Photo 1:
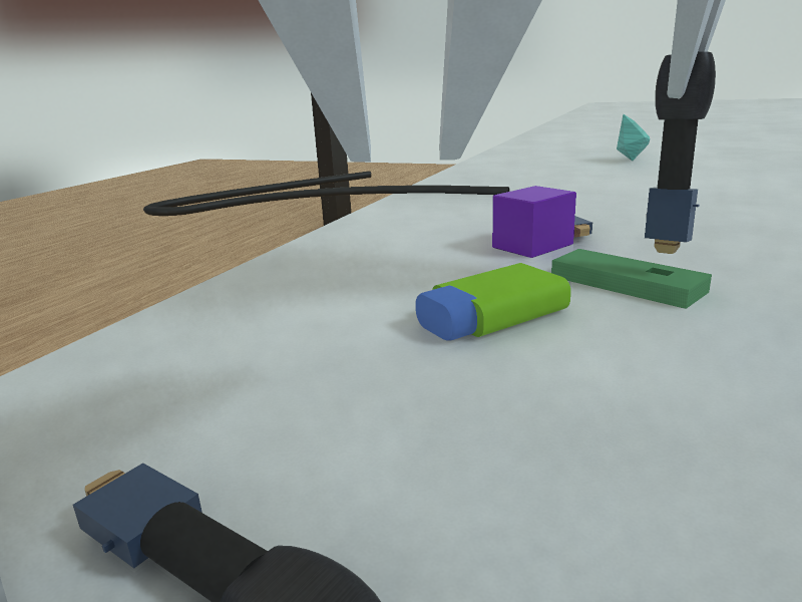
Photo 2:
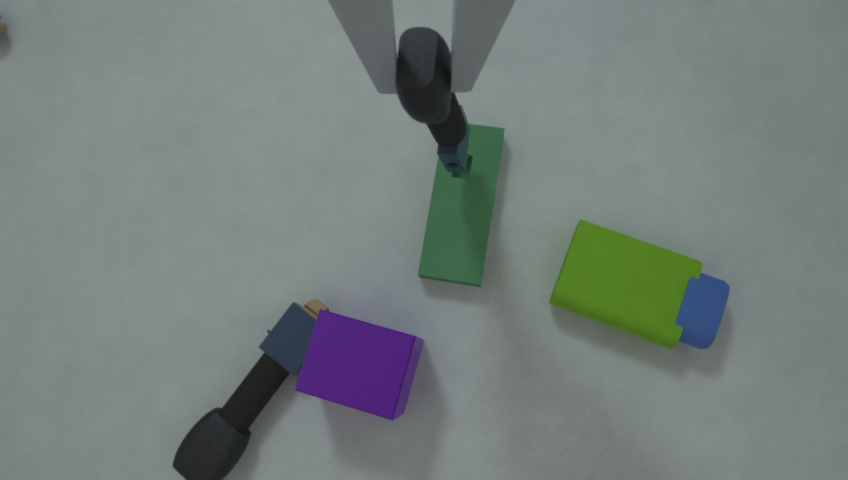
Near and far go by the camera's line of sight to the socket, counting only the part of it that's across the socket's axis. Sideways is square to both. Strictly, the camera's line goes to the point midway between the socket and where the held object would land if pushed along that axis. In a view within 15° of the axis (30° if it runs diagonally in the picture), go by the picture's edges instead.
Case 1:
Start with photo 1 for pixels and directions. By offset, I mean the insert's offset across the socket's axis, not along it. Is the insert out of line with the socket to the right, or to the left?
right
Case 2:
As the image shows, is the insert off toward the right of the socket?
Yes
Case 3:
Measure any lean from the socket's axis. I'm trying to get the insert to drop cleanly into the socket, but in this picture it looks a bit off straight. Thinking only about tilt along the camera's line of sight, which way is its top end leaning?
Away from the camera
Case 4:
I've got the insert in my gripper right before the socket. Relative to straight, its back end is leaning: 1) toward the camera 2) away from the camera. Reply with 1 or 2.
2
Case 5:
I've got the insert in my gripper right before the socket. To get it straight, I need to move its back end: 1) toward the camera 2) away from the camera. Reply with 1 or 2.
1
